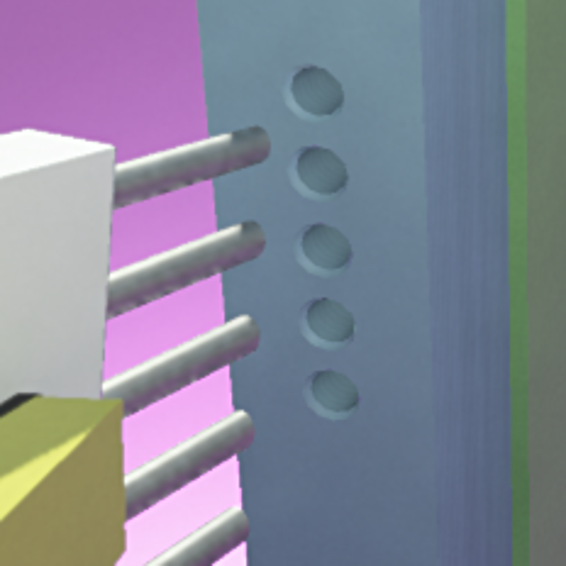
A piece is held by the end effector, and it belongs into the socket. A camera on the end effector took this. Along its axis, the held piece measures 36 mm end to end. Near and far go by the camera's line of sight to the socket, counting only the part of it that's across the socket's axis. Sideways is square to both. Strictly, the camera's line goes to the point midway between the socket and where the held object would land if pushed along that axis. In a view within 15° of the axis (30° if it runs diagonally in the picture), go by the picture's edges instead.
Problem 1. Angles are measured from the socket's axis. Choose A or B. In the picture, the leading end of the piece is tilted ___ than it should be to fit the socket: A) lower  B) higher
A
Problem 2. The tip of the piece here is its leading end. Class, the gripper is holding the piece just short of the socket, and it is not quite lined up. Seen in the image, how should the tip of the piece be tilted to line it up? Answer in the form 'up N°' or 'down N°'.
up 19°
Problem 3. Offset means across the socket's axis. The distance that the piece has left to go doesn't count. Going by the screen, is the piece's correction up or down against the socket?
The correction is up on the screen.
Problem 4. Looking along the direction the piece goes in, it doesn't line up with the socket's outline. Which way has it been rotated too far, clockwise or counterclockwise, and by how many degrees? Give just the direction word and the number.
counterclockwise 5
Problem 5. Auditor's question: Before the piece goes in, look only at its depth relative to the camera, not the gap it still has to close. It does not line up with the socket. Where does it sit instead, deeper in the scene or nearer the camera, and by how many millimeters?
Deeper in the scene, 1.7 mm
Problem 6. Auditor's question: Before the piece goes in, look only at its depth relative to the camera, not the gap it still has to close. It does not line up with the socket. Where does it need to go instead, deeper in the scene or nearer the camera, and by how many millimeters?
Nearer the camera, 1.7 mm
